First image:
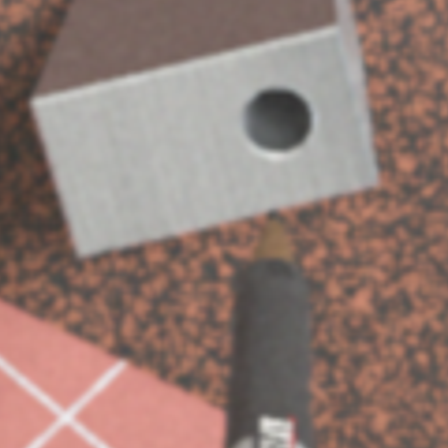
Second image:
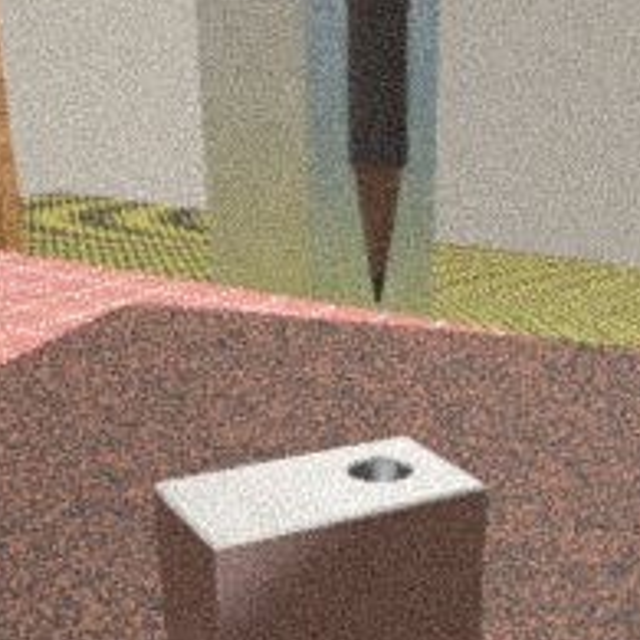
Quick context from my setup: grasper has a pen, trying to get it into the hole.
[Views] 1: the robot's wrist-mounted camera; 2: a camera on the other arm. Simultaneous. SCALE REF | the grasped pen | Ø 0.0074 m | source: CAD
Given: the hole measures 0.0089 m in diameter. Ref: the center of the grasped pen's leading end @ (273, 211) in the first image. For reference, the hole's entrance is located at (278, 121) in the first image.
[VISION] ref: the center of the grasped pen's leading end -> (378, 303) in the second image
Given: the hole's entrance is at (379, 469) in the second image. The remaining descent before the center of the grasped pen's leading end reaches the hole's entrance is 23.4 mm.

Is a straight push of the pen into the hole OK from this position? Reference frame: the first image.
Yes. It's lined up and straight, so guide it straight in.
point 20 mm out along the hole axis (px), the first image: (277, 193)
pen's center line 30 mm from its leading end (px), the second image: (377, 51)
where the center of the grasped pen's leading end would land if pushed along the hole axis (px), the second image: (377, 471)
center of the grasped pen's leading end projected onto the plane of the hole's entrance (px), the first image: (274, 125)
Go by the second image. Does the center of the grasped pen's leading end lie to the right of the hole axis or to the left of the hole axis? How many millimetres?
left, 0.3 mm
